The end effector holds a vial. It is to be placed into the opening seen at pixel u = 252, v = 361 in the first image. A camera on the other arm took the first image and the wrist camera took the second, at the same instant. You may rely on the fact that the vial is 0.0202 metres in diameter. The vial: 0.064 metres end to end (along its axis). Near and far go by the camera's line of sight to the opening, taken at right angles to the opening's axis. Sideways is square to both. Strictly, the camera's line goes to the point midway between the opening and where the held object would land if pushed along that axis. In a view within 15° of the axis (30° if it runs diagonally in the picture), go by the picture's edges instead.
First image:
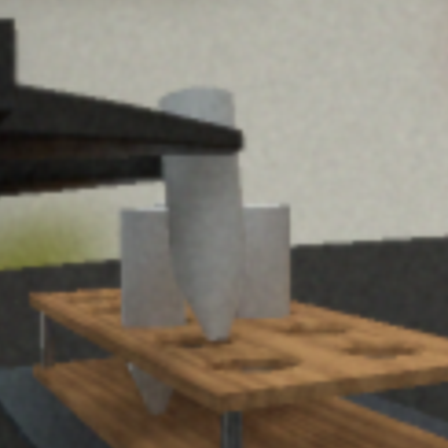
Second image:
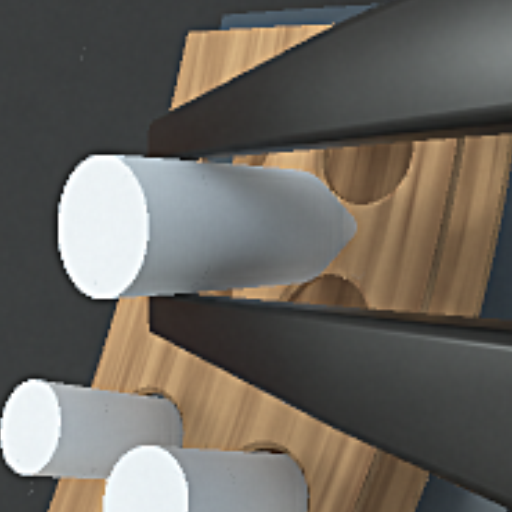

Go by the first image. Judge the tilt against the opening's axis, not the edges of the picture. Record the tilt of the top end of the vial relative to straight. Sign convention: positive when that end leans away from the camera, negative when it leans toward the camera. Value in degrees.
12.7°
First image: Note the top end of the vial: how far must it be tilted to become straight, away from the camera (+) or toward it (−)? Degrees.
-12.7°
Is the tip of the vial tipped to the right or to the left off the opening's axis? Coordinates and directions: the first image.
right
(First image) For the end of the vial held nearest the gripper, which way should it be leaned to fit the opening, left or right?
right
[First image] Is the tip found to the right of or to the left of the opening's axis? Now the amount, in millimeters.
8.4 mm left
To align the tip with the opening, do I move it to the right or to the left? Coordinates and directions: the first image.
right
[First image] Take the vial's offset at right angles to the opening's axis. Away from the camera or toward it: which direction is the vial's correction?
Toward the camera.
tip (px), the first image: (218, 340)
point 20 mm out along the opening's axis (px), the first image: (250, 279)
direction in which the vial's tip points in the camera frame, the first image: [0.12, 0.99, -0.02]
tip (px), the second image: (346, 226)
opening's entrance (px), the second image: (363, 149)
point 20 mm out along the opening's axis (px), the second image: (313, 115)
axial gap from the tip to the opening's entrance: 3.0 mm
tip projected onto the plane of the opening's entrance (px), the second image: (353, 230)
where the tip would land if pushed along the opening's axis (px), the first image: (218, 351)
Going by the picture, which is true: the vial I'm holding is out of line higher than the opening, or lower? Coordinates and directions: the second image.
lower
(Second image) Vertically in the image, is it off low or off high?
Low
